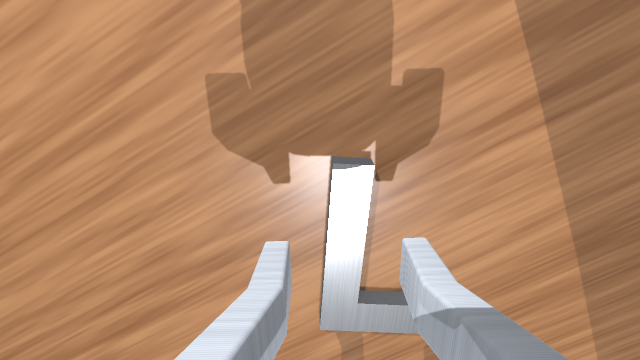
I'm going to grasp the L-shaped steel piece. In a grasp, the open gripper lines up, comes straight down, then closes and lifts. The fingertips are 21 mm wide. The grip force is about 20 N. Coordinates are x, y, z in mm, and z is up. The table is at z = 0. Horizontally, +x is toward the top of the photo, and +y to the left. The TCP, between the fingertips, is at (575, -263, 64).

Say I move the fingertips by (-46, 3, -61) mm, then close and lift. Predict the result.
It's held firmly, and lifts cleanly.

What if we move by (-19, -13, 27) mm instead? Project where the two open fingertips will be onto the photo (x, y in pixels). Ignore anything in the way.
(325, 353) and (451, 350)

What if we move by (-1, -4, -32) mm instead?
(303, 228) and (393, 225)

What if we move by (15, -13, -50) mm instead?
(320, 183) and (405, 181)

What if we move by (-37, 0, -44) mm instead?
(298, 274) and (377, 272)

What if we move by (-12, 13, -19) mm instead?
(265, 262) and (360, 259)

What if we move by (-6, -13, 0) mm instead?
(323, 276) and (431, 273)

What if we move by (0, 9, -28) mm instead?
(275, 230) and (368, 228)
